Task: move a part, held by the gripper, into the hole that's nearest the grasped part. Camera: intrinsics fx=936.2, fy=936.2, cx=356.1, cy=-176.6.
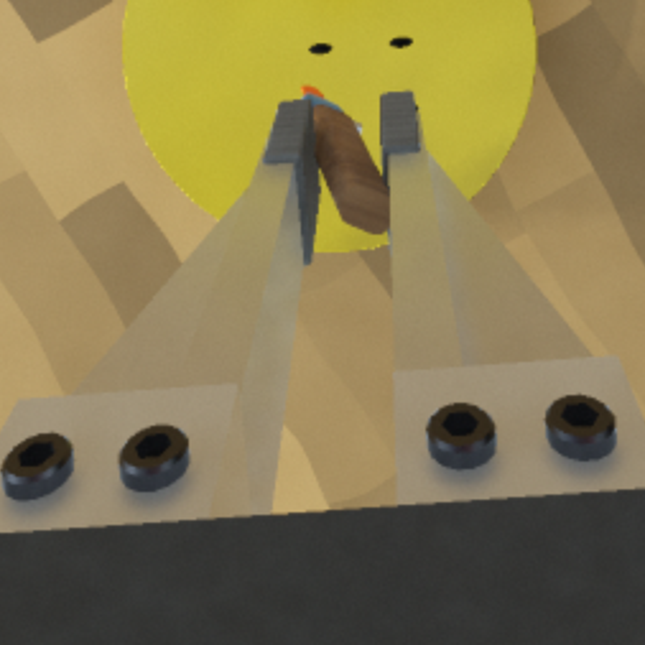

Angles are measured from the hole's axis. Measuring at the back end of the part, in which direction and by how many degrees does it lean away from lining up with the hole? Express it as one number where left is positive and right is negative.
-9°
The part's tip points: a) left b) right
a
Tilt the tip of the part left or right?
Right
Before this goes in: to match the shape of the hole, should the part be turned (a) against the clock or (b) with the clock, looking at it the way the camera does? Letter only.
a
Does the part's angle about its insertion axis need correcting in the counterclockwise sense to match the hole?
Yes.
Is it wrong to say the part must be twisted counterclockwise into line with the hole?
No
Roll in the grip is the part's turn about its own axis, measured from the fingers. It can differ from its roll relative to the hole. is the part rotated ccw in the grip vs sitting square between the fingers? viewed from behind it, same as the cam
no
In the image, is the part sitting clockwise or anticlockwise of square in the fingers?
clockwise
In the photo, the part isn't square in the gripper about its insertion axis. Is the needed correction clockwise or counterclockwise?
Counterclockwise
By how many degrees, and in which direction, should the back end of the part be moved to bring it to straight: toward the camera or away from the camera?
8°, away from the camera
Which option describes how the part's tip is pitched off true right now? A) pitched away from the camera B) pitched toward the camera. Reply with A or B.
A
